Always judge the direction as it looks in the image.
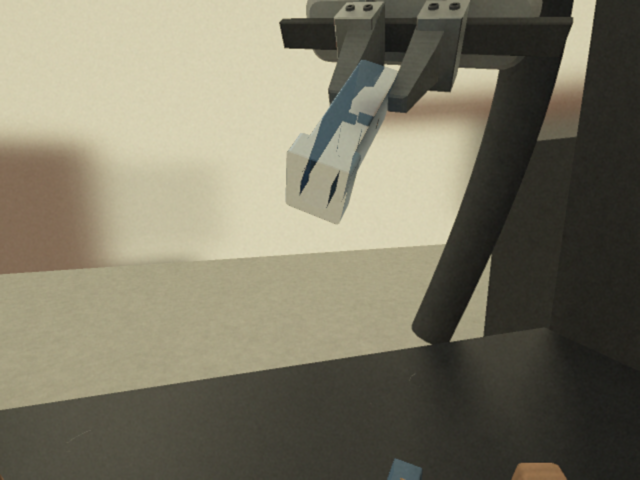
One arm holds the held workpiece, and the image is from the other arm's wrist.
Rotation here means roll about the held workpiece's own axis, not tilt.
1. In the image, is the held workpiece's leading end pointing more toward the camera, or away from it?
Toward
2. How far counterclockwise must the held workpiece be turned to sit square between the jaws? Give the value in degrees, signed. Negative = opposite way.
+14.5
